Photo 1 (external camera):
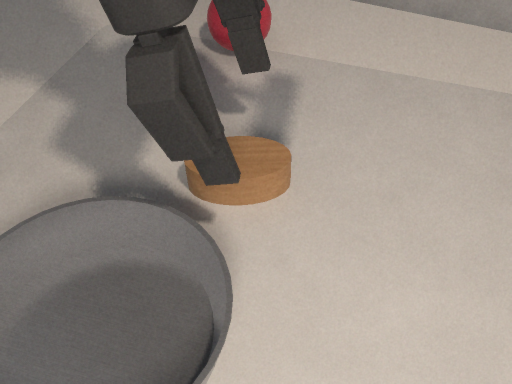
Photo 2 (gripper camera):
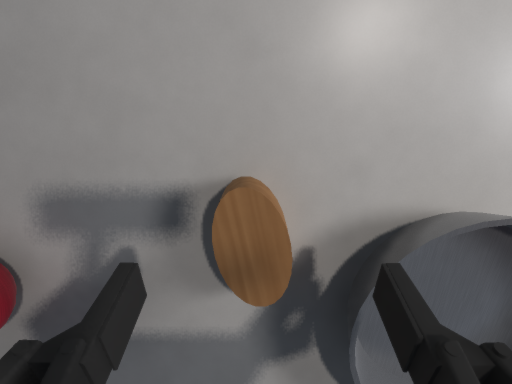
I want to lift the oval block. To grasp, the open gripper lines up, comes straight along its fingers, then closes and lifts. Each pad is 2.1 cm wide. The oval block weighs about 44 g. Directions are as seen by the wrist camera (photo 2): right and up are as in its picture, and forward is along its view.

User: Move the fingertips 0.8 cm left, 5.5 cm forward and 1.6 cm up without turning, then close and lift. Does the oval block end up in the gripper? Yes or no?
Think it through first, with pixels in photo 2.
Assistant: Open fingertips: (162, 228) and (327, 229)
Their height above the table: 0.9 cm
Way in: clear.
The fingers overlap it by 2.2 cm from their tips.
Width at the pads: 4.5 cm
Once gripped, the pads press on it head-on.
Weight: about 44 g
Center of mass: (253, 240)
The pads can hold that.
Answer: Yes
